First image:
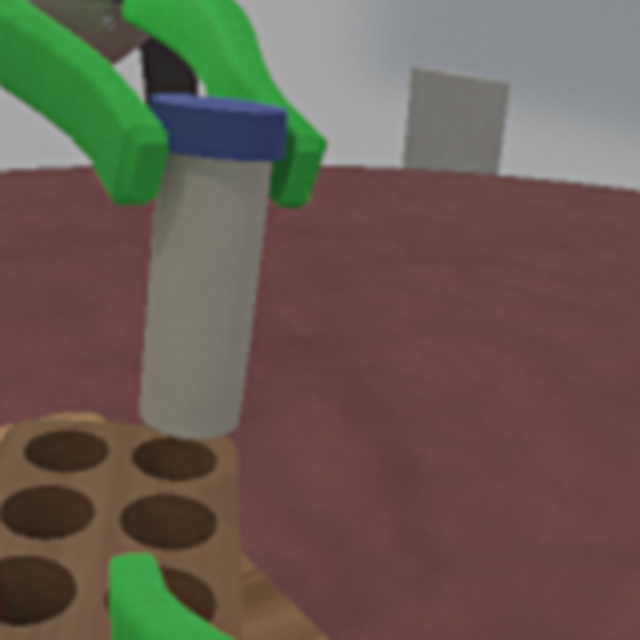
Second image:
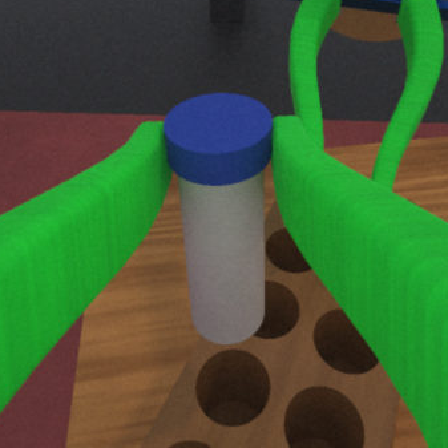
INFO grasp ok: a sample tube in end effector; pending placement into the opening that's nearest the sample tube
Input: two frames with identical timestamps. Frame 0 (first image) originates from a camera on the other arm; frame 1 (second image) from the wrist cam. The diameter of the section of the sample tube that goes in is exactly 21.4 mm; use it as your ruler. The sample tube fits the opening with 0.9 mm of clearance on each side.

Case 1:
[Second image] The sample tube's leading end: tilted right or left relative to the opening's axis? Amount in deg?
right, 2°
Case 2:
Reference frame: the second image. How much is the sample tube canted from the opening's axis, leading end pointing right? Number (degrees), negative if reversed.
+2
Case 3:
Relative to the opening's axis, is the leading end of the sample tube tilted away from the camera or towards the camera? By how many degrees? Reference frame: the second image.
towards, 1°
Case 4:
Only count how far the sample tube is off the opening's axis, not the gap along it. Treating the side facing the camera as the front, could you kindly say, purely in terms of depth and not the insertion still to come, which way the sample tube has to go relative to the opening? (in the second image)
Toward the front
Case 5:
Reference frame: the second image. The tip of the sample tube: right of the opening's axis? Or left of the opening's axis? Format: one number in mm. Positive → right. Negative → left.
-1.4
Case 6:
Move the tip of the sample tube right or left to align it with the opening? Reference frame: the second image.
right
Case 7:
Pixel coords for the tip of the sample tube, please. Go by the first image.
(188, 417)
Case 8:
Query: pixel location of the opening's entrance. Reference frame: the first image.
(168, 520)
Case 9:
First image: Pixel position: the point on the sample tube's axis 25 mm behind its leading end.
(200, 308)
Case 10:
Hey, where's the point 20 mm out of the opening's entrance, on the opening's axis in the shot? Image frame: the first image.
(173, 447)
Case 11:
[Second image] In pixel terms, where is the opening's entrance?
(233, 385)
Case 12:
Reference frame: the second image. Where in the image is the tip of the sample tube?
(228, 311)
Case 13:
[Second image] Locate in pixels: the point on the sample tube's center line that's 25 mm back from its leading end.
(224, 248)
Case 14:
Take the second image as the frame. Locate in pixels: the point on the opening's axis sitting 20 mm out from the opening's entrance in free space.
(233, 344)
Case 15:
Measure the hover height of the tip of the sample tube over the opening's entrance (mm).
29.2 mm
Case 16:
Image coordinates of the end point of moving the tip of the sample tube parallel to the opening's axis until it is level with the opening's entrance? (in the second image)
(228, 373)
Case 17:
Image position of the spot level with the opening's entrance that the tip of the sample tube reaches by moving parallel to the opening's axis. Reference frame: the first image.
(180, 528)
